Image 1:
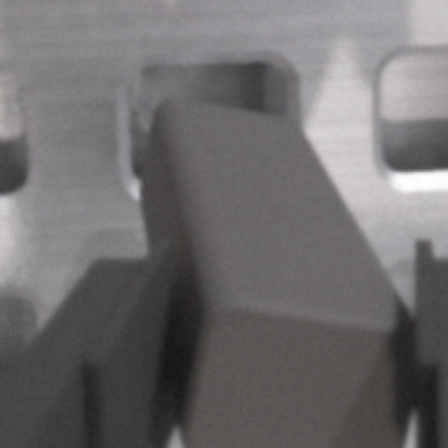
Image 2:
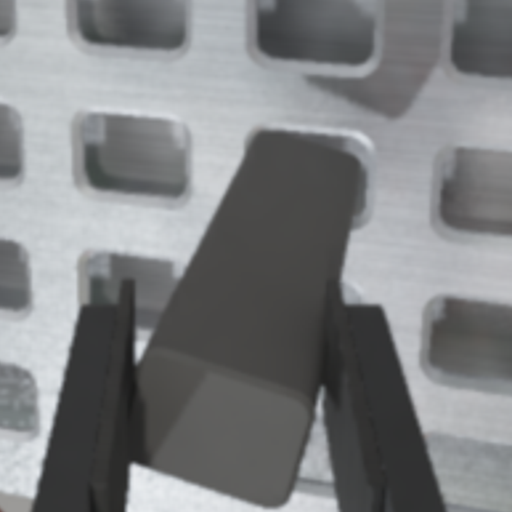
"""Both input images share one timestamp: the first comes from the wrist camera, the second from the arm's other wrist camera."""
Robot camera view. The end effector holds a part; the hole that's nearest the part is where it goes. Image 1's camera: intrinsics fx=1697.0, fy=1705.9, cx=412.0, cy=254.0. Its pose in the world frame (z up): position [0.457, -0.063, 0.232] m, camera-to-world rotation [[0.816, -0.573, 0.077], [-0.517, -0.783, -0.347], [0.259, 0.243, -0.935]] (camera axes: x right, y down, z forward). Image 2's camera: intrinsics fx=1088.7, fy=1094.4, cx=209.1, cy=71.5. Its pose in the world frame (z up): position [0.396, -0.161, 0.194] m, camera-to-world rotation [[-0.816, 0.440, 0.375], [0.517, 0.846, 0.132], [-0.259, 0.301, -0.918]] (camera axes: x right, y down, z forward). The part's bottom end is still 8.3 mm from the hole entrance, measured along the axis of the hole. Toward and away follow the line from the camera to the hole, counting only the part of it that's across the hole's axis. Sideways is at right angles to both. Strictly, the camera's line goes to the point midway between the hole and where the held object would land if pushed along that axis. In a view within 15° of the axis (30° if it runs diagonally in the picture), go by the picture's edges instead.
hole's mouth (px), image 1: [210, 127]
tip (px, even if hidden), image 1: [221, 163]
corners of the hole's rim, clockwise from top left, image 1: [127, 68], [287, 62], [290, 184], [133, 192]
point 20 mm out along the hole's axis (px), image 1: [236, 157]
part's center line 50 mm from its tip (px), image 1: [270, 297]
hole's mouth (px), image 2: [308, 177]
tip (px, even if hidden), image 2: [300, 179]
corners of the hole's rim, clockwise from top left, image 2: [252, 129], [368, 140], [364, 225], [251, 212]
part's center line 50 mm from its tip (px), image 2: [252, 320]
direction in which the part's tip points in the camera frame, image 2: [0.20, -0.25, 0.95]
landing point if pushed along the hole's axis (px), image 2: [308, 161]
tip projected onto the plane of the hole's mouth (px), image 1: [211, 151]

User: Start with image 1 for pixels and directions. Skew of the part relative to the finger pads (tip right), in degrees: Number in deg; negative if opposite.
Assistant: -11

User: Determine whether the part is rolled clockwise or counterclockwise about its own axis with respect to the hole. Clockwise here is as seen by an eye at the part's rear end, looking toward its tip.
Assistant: clockwise

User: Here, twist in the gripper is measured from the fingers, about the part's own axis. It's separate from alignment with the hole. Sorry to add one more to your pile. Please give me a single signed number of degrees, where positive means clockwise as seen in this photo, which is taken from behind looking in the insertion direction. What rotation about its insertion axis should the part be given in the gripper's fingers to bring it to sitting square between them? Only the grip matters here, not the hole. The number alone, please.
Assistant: -13

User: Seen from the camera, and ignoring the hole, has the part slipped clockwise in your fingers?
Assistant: Yes

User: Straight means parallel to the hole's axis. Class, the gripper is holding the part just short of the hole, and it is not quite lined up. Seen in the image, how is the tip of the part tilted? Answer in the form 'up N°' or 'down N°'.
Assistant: up 3°

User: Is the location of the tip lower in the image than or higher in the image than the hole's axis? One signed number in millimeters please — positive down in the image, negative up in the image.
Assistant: 3

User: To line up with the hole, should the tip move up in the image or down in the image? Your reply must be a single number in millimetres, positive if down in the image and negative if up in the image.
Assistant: -3

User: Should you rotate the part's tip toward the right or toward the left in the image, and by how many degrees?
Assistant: Toward the left, 4°

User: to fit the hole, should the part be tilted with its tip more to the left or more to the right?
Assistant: left
